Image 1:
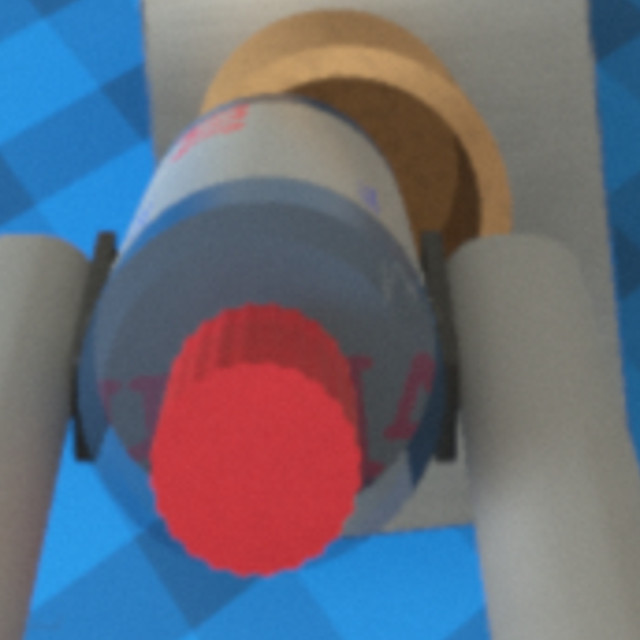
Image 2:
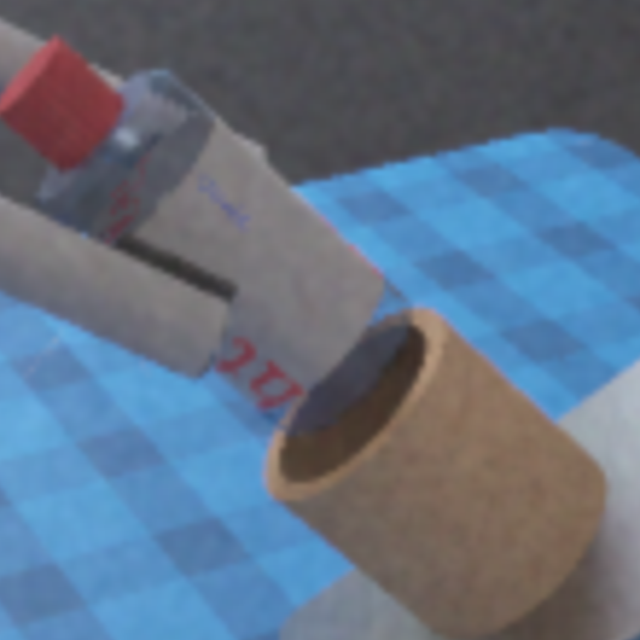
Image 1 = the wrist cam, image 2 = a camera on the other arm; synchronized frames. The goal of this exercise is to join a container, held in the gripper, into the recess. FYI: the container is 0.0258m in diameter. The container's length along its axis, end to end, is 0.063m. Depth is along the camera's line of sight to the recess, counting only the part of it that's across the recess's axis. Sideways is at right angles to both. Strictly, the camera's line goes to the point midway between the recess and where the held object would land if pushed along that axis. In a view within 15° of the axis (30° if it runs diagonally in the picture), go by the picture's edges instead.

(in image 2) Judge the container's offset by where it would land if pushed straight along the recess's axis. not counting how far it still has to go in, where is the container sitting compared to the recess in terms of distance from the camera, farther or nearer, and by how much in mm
farther, 6 mm
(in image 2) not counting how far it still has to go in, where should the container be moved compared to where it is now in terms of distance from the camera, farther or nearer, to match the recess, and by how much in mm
nearer, 6 mm
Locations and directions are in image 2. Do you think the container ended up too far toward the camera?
No
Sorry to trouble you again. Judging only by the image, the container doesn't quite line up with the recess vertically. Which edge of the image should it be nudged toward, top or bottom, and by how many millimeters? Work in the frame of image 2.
Bottom, 3 mm
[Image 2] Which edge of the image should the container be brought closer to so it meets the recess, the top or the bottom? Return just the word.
bottom
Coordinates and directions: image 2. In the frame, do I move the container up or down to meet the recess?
down
